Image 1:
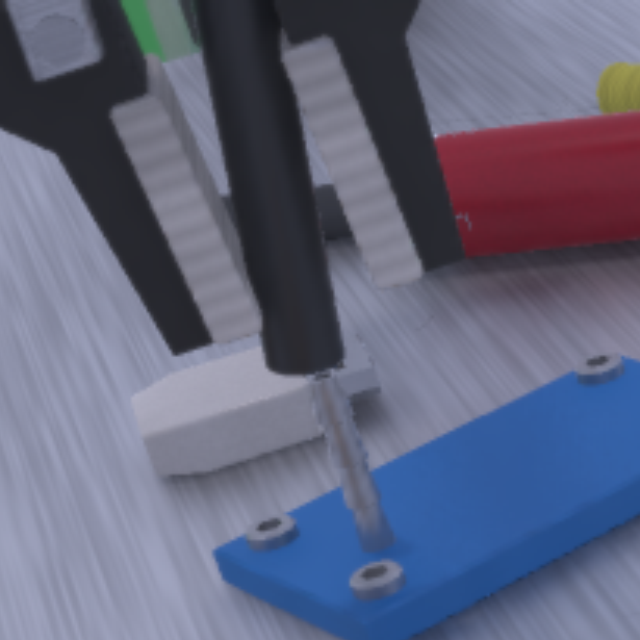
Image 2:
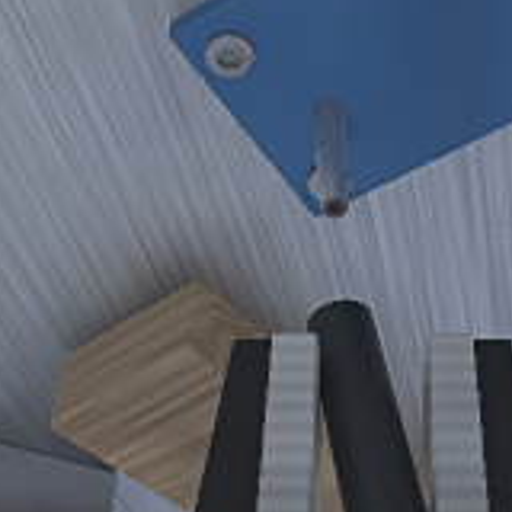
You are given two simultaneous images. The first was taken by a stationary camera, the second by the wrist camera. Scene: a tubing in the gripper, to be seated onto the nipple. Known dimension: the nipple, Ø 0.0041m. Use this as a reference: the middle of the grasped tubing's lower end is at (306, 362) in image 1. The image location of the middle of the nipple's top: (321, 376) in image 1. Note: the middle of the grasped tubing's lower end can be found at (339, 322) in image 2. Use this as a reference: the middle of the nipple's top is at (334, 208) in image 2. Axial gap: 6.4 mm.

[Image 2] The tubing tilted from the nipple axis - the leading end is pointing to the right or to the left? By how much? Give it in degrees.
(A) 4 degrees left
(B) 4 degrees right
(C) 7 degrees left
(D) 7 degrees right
C
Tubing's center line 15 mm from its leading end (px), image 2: (363, 420)
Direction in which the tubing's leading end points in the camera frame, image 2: [-0.20, -0.68, 0.71]
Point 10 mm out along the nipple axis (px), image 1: (292, 290)
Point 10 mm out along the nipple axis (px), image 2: (338, 266)
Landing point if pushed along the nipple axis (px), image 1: (325, 418)
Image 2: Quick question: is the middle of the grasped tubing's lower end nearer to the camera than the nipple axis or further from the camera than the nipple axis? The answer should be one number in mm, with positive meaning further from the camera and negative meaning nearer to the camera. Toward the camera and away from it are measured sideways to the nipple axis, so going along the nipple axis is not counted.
13
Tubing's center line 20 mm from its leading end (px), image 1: (268, 171)
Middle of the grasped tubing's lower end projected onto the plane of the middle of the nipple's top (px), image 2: (337, 285)
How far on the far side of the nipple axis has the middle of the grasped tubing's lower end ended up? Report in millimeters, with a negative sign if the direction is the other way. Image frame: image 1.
-13
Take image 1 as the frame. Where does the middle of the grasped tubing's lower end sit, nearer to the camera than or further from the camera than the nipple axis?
Nearer
